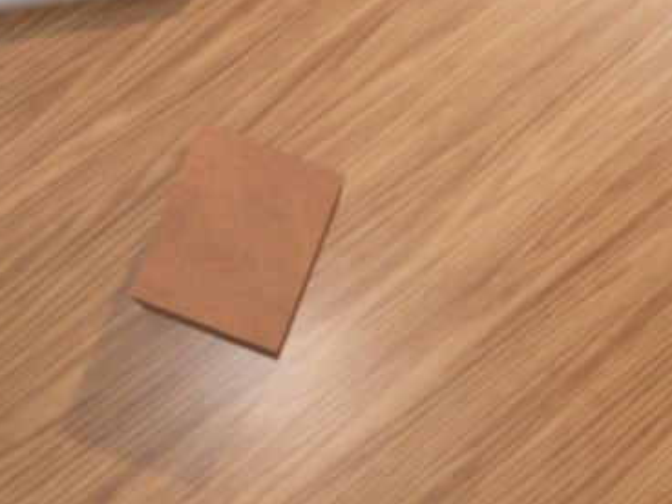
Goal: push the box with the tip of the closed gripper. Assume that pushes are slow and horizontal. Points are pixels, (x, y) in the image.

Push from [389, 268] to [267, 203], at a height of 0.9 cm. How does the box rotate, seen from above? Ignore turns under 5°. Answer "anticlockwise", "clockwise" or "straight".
anticlockwise
